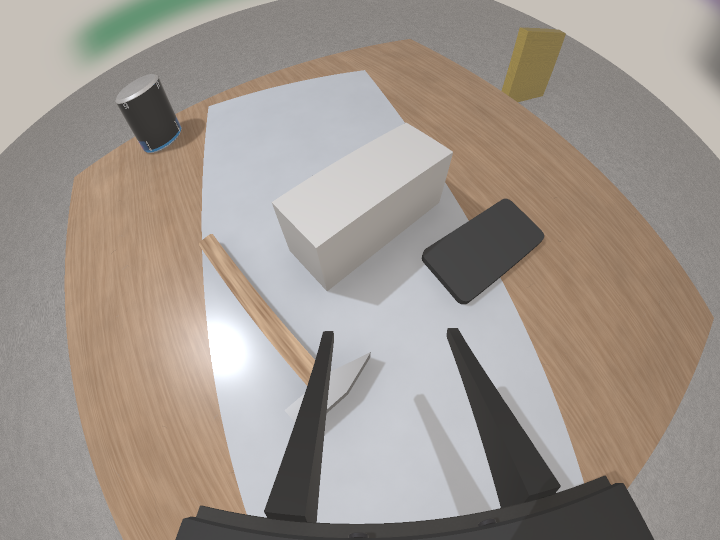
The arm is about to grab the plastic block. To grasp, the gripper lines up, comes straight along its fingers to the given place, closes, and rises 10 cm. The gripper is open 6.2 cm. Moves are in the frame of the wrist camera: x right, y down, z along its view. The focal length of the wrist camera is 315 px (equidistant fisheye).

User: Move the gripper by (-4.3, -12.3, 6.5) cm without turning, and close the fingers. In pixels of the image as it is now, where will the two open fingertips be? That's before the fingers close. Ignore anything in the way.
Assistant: (287, 158) and (366, 154)

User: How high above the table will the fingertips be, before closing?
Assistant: 9.9 cm

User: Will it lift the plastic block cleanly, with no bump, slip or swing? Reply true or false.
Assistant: false

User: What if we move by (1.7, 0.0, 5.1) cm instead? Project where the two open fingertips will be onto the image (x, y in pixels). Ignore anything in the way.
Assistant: (363, 320) and (450, 317)

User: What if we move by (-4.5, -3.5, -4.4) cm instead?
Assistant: (218, 269) and (366, 267)

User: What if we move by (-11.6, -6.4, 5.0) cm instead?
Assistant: (190, 232) and (264, 228)

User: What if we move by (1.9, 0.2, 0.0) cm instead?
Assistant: (369, 338) and (479, 333)
